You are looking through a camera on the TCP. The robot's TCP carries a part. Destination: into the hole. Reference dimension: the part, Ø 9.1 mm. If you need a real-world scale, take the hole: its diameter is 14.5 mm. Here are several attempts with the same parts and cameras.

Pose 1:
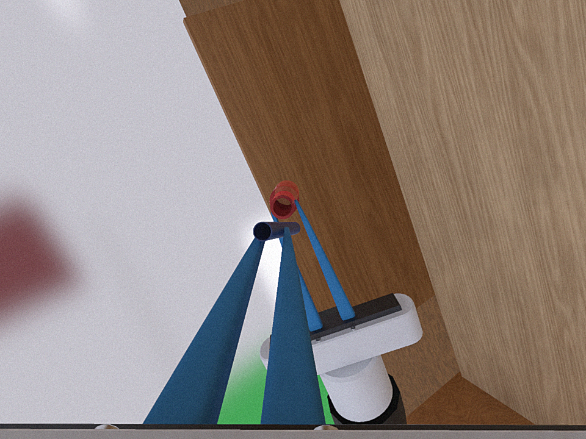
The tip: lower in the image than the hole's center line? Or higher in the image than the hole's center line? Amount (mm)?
lower, 12 mm

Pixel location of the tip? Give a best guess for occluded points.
(294, 228)

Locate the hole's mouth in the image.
(282, 207)

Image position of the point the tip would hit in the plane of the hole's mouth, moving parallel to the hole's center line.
(294, 222)

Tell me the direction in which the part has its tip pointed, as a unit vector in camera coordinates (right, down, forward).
[0.17, 0.01, 0.99]

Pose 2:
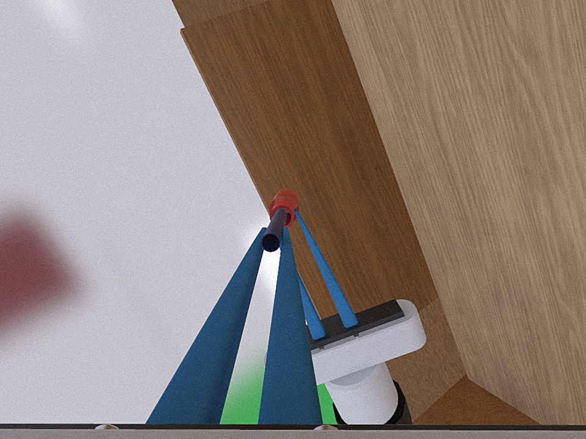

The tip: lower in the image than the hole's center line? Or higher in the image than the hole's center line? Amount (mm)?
higher, 5 mm

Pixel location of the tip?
(280, 214)

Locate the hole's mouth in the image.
(281, 217)

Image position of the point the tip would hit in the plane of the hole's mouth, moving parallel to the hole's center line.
(282, 210)

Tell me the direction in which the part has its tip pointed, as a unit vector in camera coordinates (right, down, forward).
[0.02, -0.16, 0.99]

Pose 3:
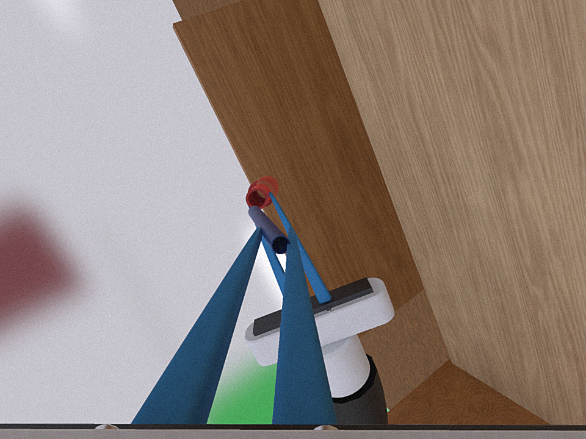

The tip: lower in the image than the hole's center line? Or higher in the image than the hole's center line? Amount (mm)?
lower, 3 mm

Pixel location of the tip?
(254, 211)

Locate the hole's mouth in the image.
(256, 199)

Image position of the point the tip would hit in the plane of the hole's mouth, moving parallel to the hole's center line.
(261, 202)

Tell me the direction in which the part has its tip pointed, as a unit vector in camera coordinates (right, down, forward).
[-0.25, -0.20, 0.95]

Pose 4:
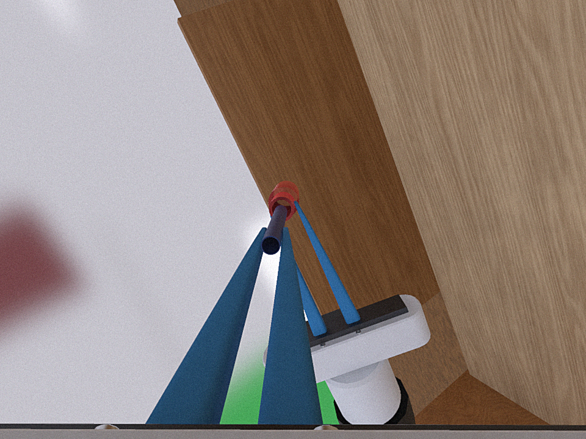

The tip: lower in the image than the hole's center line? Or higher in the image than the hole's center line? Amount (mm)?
0 mm

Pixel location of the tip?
(280, 211)

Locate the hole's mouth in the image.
(281, 209)

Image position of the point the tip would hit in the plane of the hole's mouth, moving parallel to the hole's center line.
(281, 209)

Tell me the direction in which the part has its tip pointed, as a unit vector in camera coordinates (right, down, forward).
[0.02, -0.20, 0.98]

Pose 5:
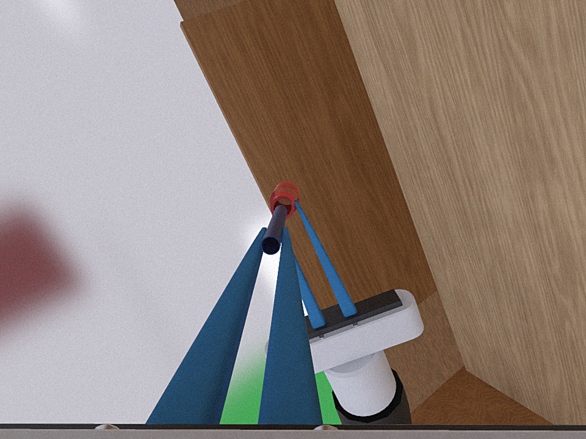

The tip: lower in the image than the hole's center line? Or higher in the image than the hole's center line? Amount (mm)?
higher, 1 mm

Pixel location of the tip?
(280, 211)

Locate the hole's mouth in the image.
(282, 207)

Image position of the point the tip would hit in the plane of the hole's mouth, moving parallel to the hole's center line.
(282, 206)

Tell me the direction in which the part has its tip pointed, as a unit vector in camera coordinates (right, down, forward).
[0.02, -0.20, 0.98]

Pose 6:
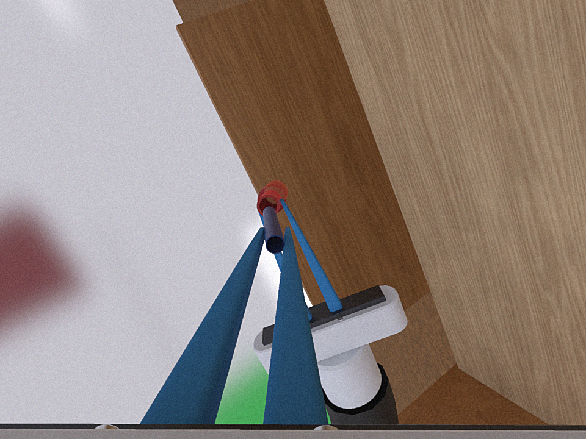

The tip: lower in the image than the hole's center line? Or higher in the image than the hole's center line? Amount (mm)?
higher, 1 mm

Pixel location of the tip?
(269, 212)

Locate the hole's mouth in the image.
(268, 205)

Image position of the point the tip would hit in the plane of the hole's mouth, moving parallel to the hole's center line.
(273, 205)

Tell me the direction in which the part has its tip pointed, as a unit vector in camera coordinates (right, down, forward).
[-0.10, -0.19, 0.98]

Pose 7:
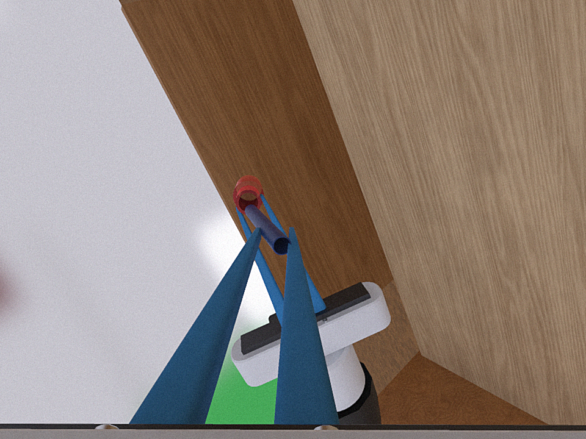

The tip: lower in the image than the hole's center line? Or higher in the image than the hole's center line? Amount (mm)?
lower, 4 mm

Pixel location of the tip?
(251, 210)

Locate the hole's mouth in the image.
(248, 202)

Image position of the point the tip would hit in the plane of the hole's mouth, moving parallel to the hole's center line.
(251, 208)

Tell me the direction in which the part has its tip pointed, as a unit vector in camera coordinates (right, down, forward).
[-0.28, -0.21, 0.94]

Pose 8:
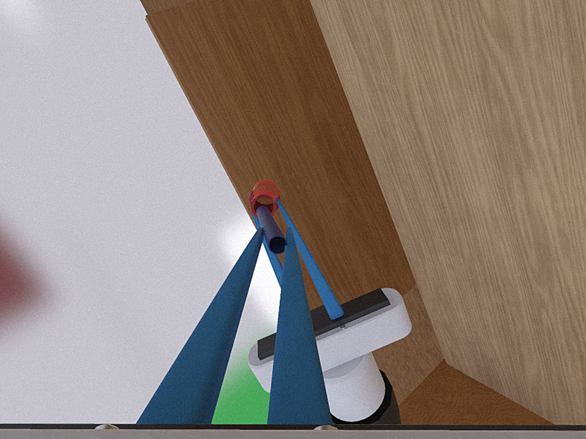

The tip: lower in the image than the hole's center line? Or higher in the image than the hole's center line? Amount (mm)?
lower, 2 mm

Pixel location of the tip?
(262, 212)

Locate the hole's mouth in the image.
(263, 207)

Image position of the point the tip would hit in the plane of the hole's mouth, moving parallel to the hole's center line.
(262, 210)

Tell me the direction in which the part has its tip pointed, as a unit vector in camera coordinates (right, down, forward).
[-0.17, -0.19, 0.97]
